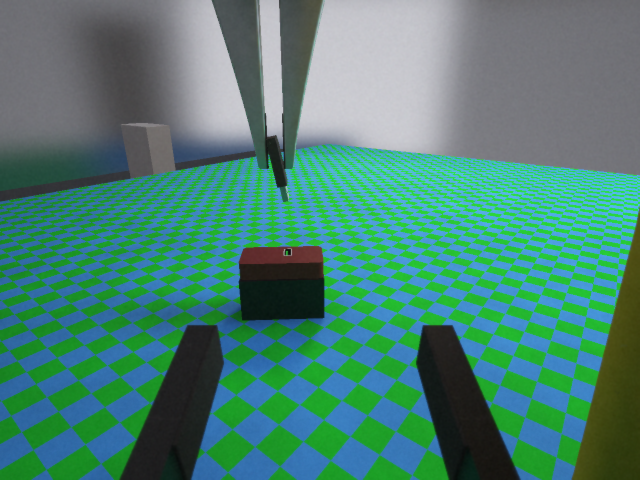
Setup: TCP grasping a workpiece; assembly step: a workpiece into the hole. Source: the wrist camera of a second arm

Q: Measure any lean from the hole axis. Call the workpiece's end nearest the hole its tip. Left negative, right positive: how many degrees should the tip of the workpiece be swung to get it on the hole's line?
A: -11°
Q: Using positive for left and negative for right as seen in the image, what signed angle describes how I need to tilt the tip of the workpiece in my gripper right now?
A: 11°
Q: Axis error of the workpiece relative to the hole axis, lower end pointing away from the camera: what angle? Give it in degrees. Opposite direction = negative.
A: +1
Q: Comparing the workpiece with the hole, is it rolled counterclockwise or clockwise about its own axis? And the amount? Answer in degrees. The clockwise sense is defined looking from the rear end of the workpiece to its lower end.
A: Unclear from this view: somewhere between 7° clockwise and 23° counterclockwise. A closer look or another angle would help.
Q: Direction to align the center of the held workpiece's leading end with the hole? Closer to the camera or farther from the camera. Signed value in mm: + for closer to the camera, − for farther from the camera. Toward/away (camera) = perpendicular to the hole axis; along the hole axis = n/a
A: +3.9
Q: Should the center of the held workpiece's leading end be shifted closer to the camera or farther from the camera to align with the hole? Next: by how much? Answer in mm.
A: closer, 3.9 mm
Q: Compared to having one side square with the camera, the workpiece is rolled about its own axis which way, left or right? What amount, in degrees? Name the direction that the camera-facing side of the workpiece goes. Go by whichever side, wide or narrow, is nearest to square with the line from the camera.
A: Unclear from this view: probably between 17° left and 13° right. I'd look again from closer, or from another side.
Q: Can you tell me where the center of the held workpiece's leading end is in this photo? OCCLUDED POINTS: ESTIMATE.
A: (286, 199)
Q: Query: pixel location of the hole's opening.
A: (287, 252)
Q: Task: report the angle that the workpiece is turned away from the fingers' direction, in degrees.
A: 11°
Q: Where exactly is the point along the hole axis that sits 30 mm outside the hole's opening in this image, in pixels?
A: (286, 216)
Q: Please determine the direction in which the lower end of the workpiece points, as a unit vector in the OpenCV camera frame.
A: [0.19, 0.90, 0.39]
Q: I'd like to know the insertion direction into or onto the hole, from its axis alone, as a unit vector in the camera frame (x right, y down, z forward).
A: [0.00, 0.93, 0.37]
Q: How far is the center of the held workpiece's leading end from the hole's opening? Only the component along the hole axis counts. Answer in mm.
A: 42.2 mm
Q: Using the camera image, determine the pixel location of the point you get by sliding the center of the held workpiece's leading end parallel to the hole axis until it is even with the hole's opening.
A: (287, 250)
